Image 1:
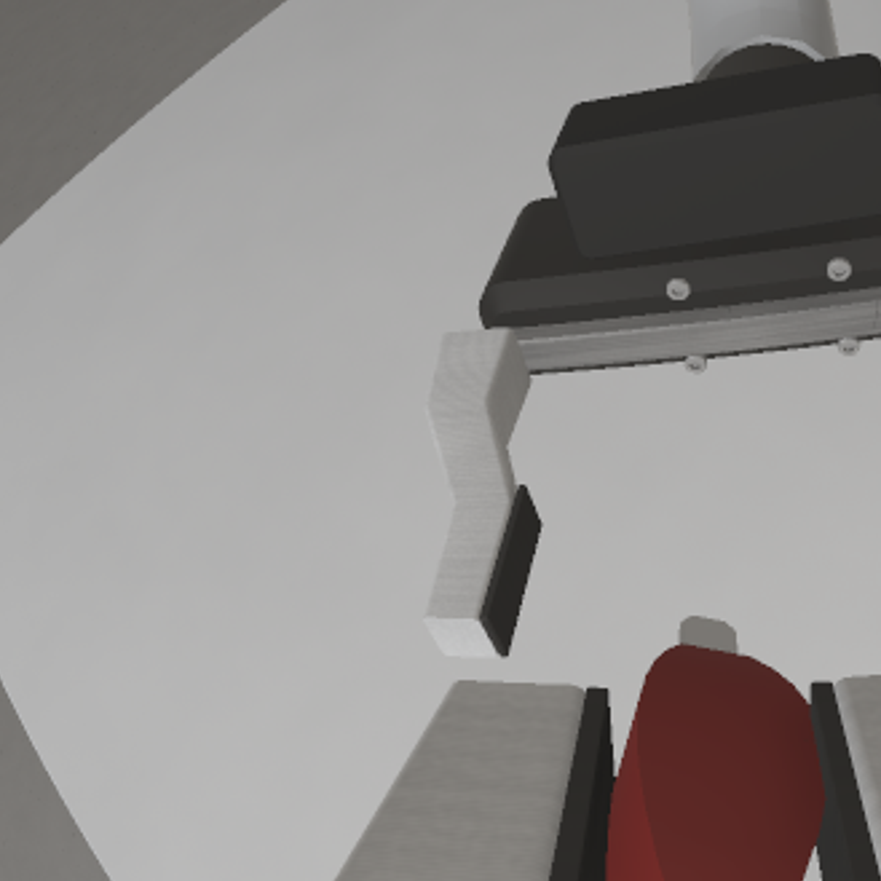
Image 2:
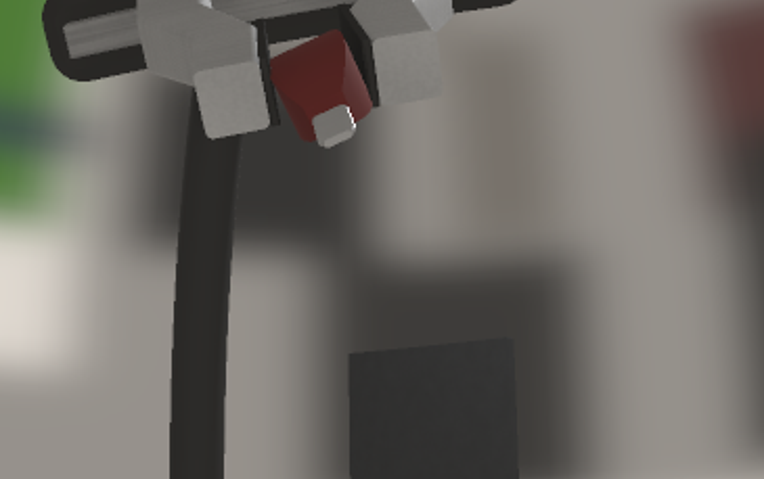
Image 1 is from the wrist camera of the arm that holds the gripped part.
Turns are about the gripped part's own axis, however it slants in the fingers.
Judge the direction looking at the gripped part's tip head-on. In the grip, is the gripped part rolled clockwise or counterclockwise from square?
counterclockwise
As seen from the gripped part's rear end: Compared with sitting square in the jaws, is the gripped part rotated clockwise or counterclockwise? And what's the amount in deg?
clockwise, 15 degrees
